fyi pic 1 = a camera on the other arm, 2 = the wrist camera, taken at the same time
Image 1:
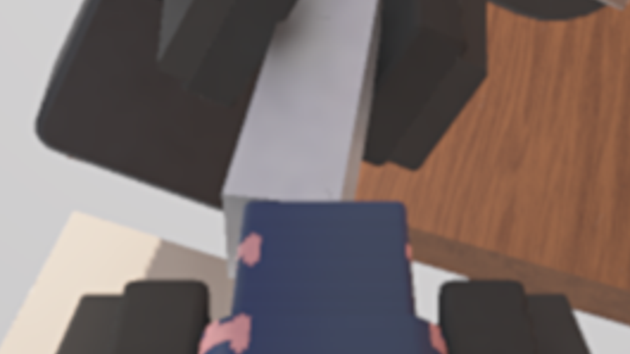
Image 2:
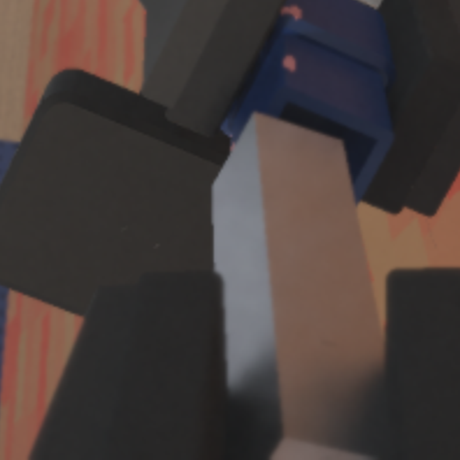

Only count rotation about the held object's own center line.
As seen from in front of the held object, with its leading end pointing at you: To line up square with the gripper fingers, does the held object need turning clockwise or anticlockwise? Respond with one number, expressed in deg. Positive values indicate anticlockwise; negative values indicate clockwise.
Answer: -27
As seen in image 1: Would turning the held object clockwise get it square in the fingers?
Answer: yes
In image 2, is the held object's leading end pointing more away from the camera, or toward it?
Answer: away
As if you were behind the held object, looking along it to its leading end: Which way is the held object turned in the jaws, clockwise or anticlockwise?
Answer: clockwise
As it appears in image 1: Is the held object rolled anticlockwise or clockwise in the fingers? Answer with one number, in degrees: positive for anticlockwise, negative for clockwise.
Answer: +27
